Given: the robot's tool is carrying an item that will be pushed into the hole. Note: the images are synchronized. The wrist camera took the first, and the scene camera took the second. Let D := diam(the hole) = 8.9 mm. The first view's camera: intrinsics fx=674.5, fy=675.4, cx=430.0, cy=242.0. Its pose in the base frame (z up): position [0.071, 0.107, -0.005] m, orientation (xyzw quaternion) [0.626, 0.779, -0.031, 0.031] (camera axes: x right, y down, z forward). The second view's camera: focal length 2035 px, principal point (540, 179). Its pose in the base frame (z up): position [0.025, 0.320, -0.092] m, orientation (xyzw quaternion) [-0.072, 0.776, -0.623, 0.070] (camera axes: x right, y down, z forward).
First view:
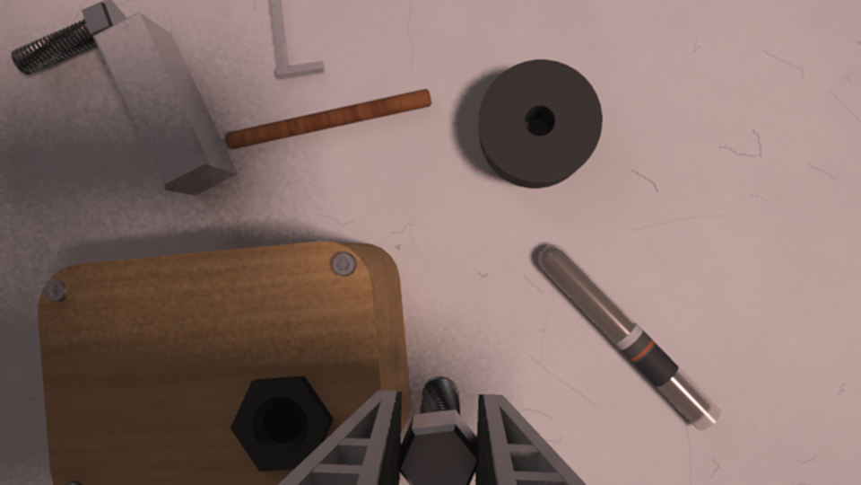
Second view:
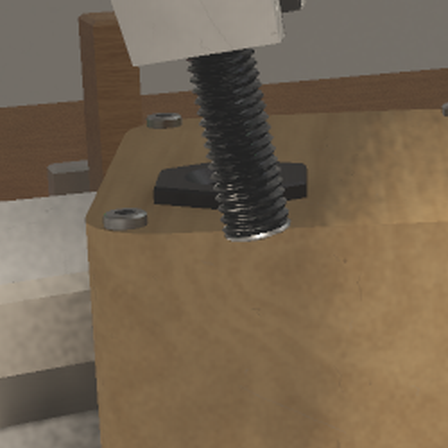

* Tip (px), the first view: (440, 393)
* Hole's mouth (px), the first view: (280, 425)
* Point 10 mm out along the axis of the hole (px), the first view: (264, 438)
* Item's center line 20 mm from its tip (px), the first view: (439, 432)
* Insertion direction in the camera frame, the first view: [0.09, 0.01, 1.00]
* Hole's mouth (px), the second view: (231, 174)
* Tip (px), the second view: (258, 231)
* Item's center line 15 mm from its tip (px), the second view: (231, 106)
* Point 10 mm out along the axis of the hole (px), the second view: (227, 100)
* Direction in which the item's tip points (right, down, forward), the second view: [0.17, 0.95, 0.27]
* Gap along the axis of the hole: 0.7 mm
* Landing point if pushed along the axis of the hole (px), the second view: (258, 237)
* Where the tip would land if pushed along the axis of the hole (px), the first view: (440, 392)
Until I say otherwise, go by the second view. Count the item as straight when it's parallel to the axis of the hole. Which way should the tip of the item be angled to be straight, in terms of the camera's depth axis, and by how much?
Toward the camera, 2°
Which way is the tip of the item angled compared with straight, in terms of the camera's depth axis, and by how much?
Away from the camera, 2°
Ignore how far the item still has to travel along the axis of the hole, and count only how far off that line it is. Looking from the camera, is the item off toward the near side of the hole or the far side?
Near side
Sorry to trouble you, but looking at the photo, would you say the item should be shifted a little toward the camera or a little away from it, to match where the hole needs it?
away
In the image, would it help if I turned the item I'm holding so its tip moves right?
No
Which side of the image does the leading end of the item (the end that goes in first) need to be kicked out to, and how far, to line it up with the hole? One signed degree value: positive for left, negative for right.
9°
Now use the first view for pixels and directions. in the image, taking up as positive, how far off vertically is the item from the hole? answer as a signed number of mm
+7.7 mm
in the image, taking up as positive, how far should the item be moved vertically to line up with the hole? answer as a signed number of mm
-7.7 mm
